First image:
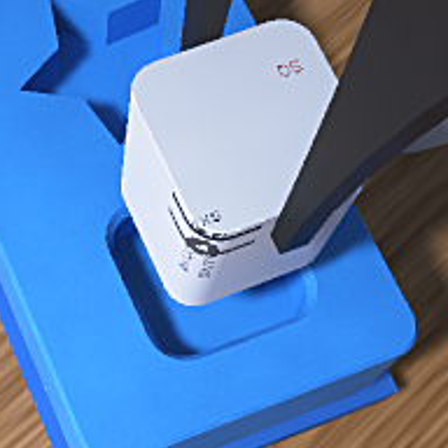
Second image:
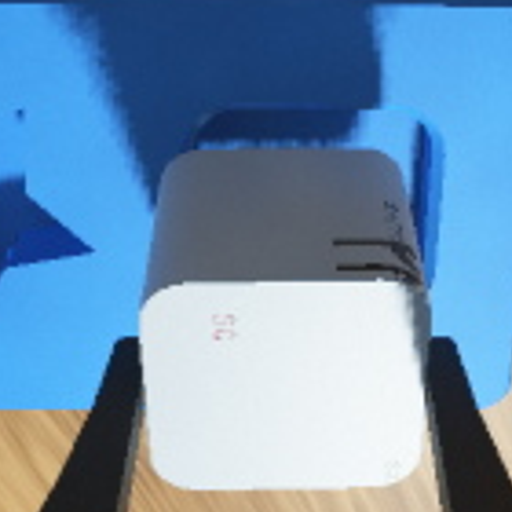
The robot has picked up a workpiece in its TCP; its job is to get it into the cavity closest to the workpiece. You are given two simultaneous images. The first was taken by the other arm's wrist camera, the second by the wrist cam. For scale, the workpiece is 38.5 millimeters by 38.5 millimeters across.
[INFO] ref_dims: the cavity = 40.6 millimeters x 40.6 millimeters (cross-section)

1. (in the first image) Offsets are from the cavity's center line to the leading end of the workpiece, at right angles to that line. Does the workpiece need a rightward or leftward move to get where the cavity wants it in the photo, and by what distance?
Rightward, 1.8 mm
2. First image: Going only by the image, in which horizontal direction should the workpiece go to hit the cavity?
Rightward
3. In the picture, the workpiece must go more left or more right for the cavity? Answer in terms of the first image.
More right
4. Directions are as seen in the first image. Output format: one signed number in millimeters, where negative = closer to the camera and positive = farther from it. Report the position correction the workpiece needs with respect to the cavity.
-5.2
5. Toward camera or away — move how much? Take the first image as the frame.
5.2 mm toward the camera.
